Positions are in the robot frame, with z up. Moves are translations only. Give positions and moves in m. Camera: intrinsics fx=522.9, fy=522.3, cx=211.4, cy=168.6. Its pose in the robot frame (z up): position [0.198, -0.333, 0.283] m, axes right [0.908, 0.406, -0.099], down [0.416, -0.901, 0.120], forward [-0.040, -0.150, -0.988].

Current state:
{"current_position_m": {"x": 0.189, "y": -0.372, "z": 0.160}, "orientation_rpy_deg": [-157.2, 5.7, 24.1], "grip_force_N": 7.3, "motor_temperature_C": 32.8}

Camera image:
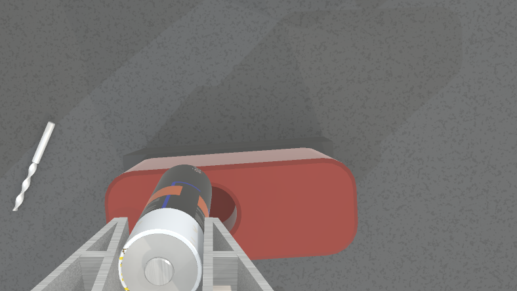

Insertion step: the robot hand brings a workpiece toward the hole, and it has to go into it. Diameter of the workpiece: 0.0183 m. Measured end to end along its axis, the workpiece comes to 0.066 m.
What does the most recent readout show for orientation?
[-157.2, 5.7, 24.1]
